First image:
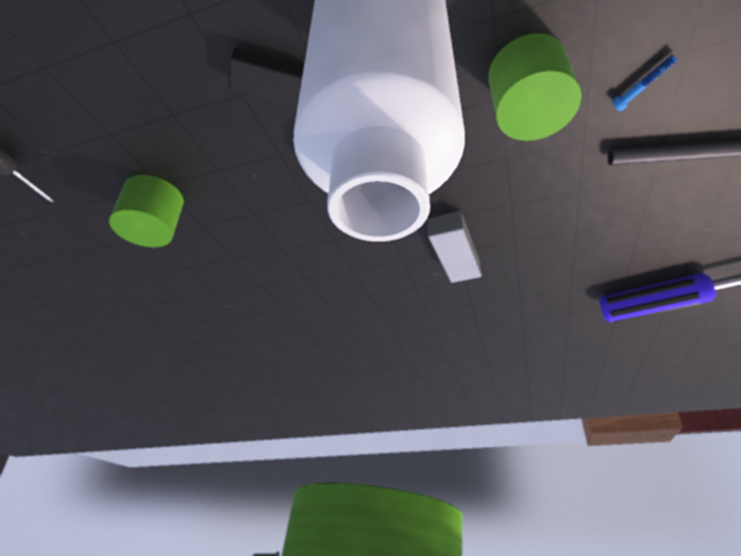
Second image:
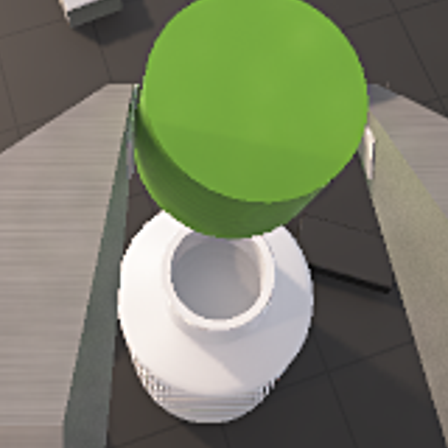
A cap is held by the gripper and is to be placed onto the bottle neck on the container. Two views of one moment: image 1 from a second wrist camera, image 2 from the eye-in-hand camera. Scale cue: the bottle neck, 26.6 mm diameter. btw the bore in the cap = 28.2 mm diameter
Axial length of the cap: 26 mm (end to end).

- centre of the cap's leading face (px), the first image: [377, 504]
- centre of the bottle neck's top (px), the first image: [378, 211]
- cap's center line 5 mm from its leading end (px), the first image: [374, 534]
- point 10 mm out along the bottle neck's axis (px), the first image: [378, 241]
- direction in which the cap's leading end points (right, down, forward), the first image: [0.12, -0.80, 0.59]
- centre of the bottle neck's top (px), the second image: [218, 270]
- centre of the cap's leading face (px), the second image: [229, 142]
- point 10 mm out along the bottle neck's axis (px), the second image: [219, 260]
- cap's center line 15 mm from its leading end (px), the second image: [244, 113]
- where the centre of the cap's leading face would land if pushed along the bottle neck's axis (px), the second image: [216, 244]
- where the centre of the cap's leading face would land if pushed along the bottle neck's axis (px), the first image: [378, 225]
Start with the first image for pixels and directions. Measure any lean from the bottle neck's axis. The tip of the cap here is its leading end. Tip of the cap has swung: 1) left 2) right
2
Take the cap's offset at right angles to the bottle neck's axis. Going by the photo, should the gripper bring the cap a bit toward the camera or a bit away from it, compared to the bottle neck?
A bit toward the camera, 6 mm.
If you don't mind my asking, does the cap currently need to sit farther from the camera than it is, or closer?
closer
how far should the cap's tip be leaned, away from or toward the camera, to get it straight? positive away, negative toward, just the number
-3.4°
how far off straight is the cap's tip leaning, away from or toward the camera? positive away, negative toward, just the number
+3.4°
